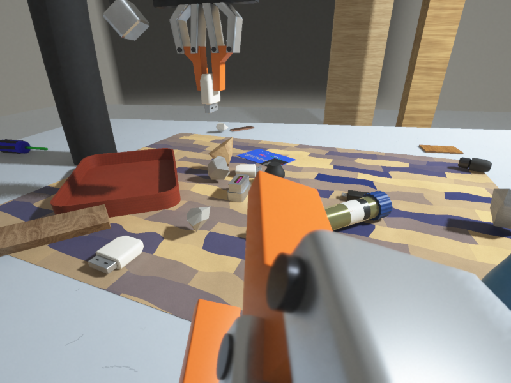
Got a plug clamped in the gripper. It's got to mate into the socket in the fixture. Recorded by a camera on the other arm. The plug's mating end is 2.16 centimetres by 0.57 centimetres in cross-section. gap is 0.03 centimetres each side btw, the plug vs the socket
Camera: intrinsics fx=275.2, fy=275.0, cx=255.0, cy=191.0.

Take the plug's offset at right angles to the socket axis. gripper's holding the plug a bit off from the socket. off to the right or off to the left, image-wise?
to the left

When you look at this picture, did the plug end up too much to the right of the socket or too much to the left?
left

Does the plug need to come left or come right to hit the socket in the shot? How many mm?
Right, 26.0 mm
